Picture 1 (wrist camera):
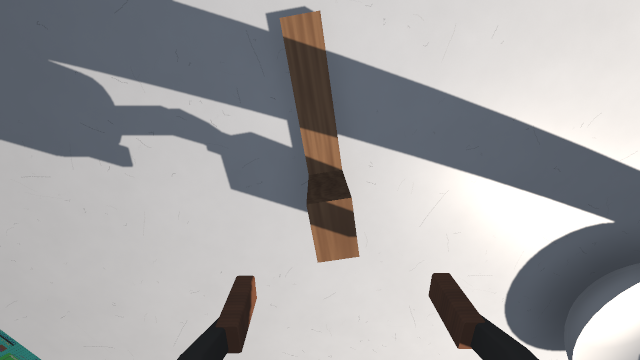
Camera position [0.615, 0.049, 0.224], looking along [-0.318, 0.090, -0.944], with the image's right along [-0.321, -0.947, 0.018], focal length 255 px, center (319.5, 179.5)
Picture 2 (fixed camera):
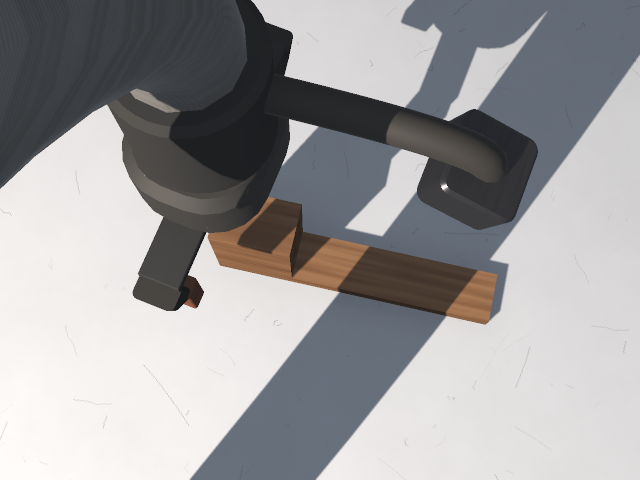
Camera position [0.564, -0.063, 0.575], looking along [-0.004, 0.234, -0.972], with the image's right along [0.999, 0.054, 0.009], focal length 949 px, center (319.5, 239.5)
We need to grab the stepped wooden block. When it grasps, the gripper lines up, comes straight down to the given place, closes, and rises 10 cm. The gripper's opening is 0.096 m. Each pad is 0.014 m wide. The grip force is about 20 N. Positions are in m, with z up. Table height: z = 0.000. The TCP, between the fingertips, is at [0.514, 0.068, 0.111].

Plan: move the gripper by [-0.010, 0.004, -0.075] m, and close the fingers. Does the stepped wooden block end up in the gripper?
Yes.

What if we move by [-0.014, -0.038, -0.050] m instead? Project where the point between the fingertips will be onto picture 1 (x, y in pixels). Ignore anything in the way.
[390, 237]

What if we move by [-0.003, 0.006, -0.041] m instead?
[330, 249]
